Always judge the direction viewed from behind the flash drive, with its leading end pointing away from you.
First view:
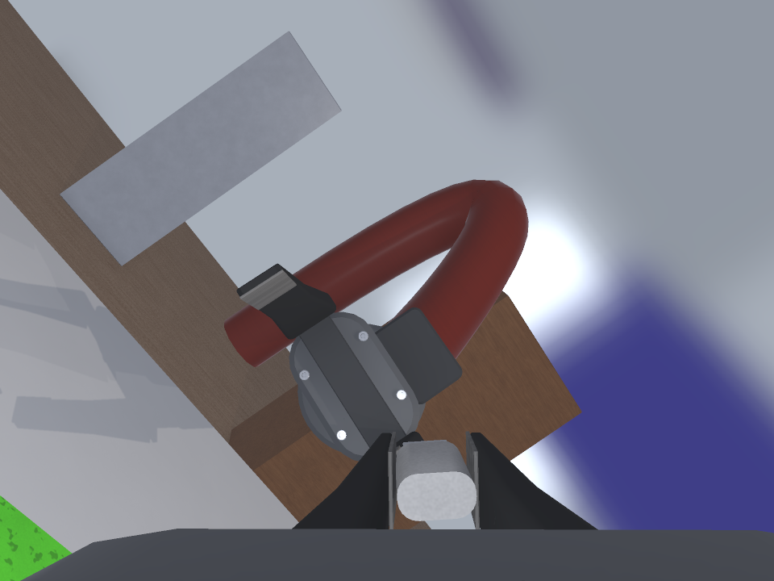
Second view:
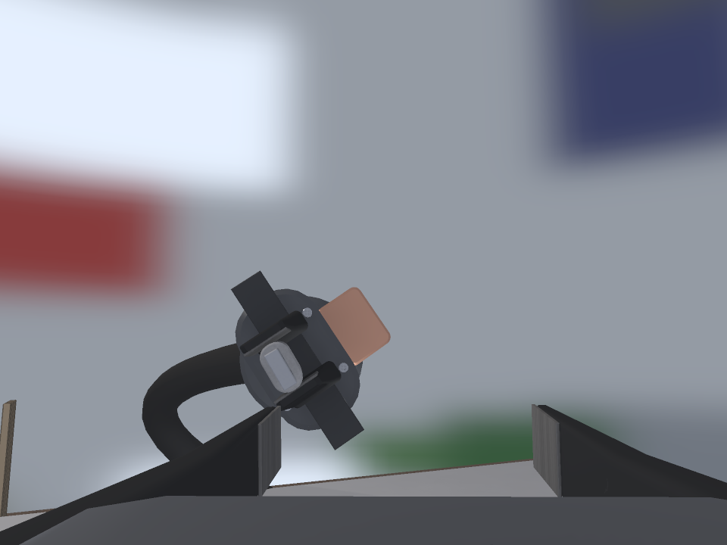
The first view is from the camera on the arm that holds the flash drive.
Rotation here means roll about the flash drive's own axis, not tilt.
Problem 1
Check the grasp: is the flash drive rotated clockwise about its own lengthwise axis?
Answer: No
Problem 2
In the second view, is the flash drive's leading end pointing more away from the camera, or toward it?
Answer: Toward
